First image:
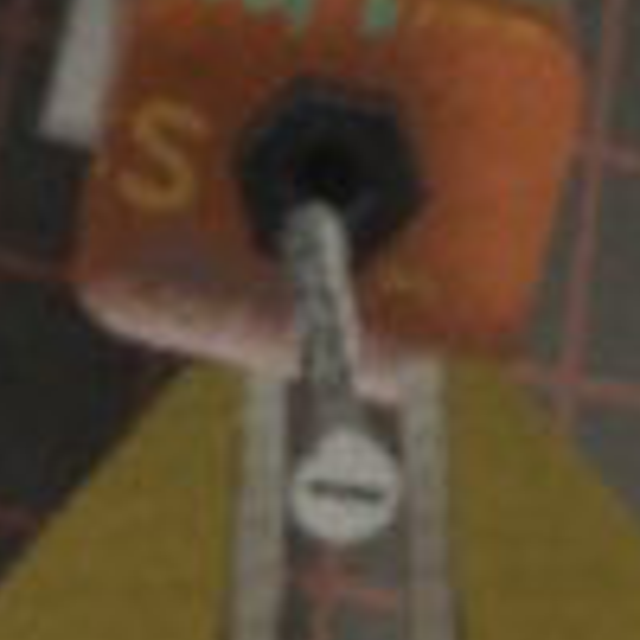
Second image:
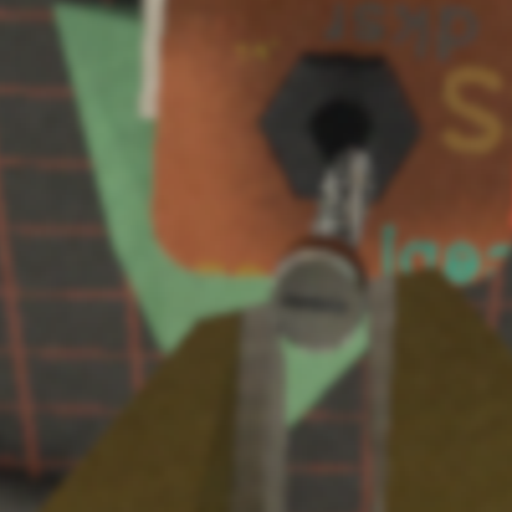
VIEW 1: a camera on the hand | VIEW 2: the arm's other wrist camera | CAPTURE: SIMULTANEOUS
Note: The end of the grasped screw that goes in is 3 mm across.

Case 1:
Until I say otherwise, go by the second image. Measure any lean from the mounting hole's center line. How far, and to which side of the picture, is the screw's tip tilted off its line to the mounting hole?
8° to the right

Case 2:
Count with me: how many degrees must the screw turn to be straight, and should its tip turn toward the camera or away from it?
7 degrees, toward the camera.

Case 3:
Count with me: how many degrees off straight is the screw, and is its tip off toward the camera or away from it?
7 degrees, away from the camera.

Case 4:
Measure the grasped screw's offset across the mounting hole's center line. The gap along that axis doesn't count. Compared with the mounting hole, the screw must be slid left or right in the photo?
Left

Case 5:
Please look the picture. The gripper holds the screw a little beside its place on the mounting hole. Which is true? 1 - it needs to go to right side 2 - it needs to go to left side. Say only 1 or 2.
2

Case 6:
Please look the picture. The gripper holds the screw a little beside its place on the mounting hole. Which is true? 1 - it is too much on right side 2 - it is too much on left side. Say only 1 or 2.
1
